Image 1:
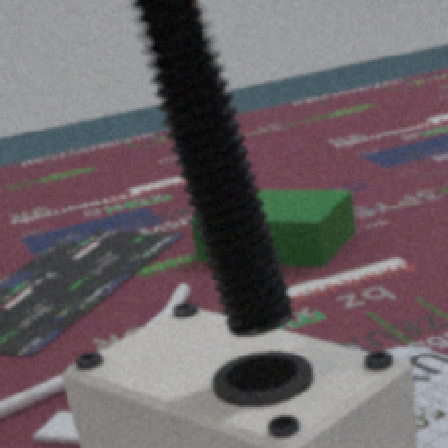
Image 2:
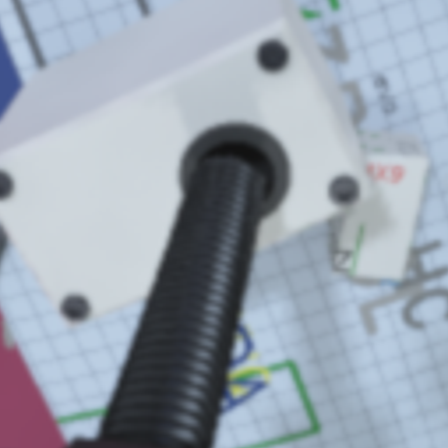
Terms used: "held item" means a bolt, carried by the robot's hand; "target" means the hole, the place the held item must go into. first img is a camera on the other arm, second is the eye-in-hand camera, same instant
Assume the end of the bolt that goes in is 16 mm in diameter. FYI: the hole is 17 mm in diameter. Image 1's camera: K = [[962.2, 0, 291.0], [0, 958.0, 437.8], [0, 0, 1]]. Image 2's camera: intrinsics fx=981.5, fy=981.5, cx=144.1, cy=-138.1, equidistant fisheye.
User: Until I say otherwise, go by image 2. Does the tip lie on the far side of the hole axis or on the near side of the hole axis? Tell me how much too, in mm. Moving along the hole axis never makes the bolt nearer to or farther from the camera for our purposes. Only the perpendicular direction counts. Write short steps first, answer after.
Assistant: Image 2: tip at (226, 190), hole at (234, 178)
Image 1: tip at (262, 323), hole at (262, 373)
Let g be the gap along the axis, d the offset away from image 2's camera, and s the offset to the right in image 2
s ≈ -1.6 mm
In image 2 it looks 2.4 mm out along the axis: 0.39 g + 0.92 d + 0.01 s = 2.4
In image 1 it looks 11.0 mm out along the axis: 0.89 g - 0.13 d - 0.43 s = 11.0
Solving: g = 11.3 mm, d = -2.2 mm
Answer: near side, 2.2 mm
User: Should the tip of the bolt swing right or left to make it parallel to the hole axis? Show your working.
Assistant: Tip at (226, 190)
50 mm back along its center line: (182, 349)
If it were straight, that would be at (222, 323)
The difference has a component of 40.3 px left
At about 6.73 px/mm, that's 40.3 / 6.73 = 6.0 mm
Its rear end leans asin(6.0 / 50) = 7° that way, so its tip points right
Answer: left
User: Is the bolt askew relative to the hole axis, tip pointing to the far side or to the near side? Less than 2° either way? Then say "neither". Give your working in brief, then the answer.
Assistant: Tip at (226, 190)
50 mm back along its center line: (182, 349)
If it were straight, that would be at (222, 323)
The difference has a component of 29.3 px to the far side
At about 5.47 px/mm, that's 29.3 / 5.47 = 5.4 mm
Its rear end leans asin(5.4 / 50) = 6° that way, so its tip points to the near side
Answer: near side
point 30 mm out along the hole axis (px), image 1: (243, 249)
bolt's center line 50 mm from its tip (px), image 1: (194, 98)
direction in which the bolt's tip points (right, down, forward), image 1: [0.26, 0.86, 0.44]
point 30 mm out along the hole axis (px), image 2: (234, 243)
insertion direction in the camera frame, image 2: [0.09, -0.08, 0.99]
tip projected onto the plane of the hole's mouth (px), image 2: (226, 168)
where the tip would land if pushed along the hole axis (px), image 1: (268, 367)
